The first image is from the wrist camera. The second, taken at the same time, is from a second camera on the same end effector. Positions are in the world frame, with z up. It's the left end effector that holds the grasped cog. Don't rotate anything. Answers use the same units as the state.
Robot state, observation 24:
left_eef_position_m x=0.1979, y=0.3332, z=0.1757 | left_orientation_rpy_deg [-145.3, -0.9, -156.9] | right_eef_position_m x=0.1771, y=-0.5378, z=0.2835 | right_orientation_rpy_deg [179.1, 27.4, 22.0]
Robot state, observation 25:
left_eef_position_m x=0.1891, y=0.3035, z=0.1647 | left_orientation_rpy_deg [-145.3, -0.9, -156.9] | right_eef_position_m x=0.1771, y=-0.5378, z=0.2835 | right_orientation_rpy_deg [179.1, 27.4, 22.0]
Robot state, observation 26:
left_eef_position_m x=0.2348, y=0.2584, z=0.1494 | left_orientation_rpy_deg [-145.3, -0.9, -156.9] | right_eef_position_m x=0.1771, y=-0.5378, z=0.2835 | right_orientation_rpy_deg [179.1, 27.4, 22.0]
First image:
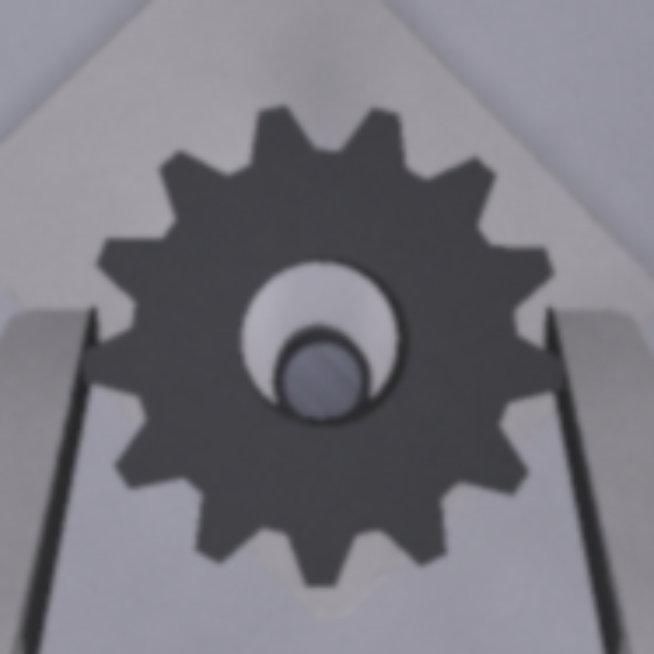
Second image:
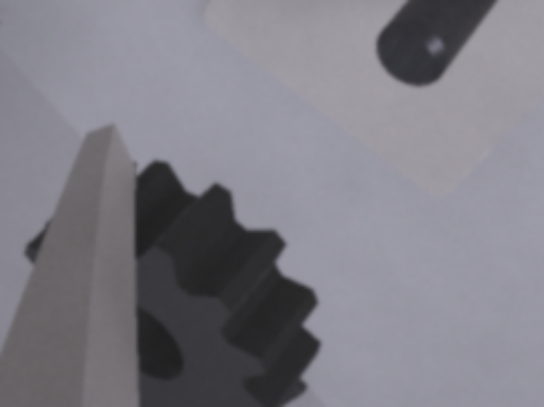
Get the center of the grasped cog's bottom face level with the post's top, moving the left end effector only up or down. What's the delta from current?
x=0.0000, y=0.0000, z=-0.0617
